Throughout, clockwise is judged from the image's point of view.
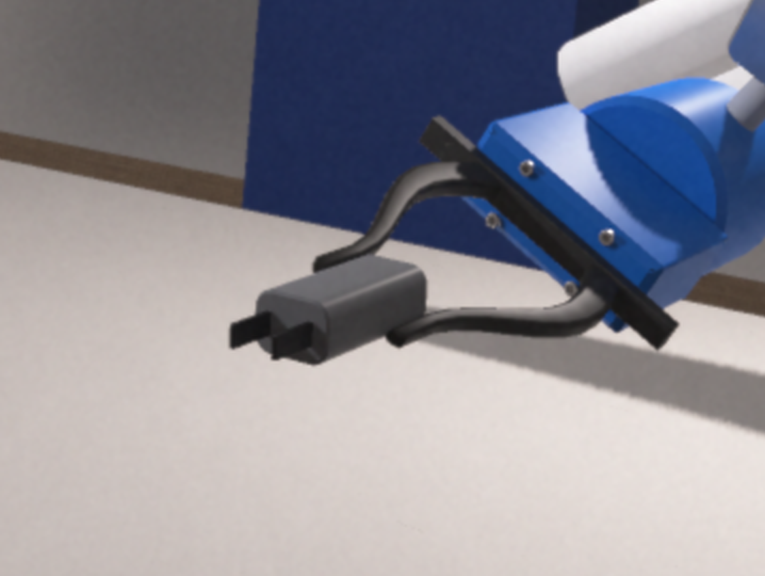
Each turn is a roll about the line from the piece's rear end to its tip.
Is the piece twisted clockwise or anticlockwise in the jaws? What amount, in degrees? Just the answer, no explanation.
anticlockwise, 29°

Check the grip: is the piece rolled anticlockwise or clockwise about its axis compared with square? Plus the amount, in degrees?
anticlockwise, 29°
